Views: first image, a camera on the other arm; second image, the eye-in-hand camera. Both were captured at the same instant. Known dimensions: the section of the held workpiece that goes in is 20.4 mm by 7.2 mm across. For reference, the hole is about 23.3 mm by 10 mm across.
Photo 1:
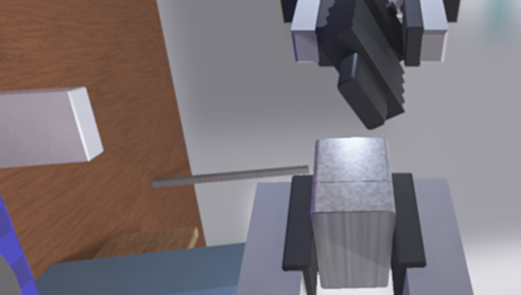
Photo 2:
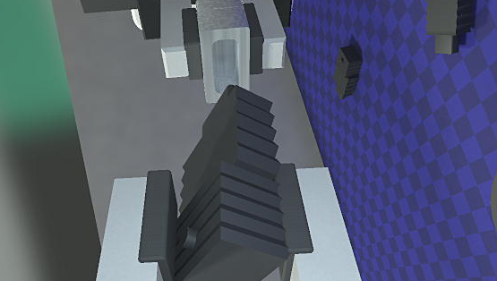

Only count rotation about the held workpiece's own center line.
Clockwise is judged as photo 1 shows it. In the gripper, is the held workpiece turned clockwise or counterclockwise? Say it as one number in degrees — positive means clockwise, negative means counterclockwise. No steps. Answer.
-30.6

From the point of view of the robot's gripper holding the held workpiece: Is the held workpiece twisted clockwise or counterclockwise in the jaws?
Clockwise

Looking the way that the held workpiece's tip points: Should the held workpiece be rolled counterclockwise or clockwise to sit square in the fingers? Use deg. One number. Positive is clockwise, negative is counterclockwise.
-30.6
